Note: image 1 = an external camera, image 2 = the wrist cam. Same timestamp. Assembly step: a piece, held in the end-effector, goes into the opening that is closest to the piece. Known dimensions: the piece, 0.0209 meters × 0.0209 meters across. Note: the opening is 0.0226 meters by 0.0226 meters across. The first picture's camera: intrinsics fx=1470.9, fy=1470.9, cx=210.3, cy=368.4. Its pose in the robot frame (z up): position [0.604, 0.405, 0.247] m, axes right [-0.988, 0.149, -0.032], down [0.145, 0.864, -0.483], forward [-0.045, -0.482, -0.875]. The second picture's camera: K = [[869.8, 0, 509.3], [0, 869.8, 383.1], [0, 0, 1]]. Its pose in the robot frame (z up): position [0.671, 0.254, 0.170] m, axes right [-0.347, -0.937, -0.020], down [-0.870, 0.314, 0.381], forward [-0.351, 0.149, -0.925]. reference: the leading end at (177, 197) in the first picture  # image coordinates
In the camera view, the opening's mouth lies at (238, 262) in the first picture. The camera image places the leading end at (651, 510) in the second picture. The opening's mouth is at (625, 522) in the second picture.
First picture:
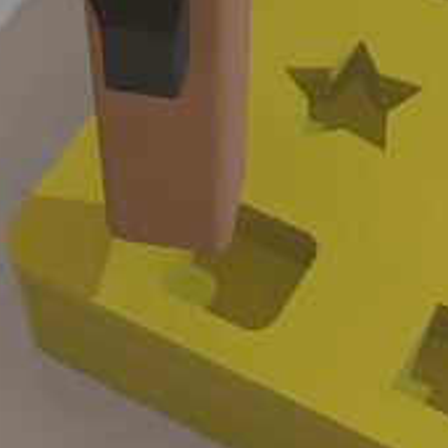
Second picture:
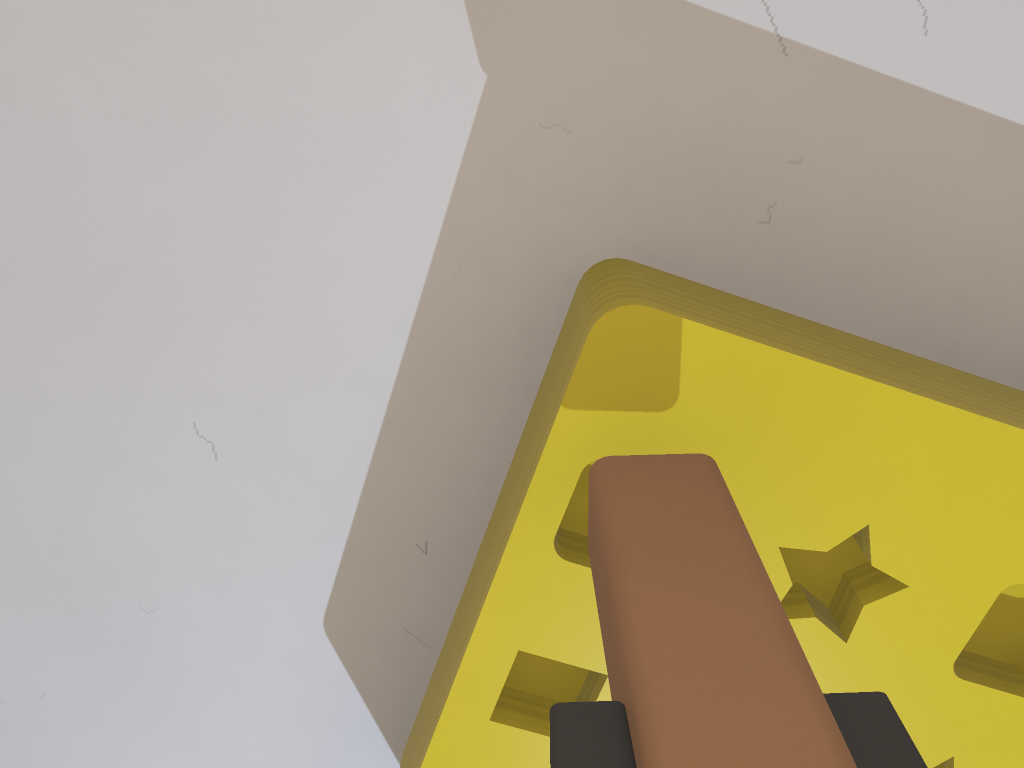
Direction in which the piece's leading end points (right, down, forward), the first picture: [0.00, 0.50, 0.86]
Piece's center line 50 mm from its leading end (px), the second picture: (722, 750)
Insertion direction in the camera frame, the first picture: [0.03, 0.48, 0.88]
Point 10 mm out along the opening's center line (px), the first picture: (237, 229)
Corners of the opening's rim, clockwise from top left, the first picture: (214, 190), (326, 241), (263, 338), (149, 283)
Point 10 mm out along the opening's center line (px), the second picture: (631, 553)
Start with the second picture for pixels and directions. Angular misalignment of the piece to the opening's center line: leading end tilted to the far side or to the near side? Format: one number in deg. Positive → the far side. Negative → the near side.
-2
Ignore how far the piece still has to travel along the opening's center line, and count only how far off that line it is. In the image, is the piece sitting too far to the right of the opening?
Yes
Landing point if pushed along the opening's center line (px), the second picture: (641, 471)
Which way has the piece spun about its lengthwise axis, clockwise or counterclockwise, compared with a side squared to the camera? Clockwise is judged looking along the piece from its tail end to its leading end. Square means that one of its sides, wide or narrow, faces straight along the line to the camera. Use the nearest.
Clockwise
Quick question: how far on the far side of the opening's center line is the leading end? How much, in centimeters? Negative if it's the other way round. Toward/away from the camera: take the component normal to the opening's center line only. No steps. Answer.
-0.99
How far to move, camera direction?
9.9 mm away from the camera.
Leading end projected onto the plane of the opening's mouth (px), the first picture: (181, 242)
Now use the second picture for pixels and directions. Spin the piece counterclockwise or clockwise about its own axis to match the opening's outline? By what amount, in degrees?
Clockwise, 20 degrees
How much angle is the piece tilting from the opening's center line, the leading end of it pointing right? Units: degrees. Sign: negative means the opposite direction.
-1
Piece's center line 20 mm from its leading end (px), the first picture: (174, 119)
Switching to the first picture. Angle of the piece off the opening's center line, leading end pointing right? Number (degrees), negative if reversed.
-2
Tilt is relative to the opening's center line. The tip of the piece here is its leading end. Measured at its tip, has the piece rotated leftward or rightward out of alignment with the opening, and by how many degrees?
Leftward, 2°
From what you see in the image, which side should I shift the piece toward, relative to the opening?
The right
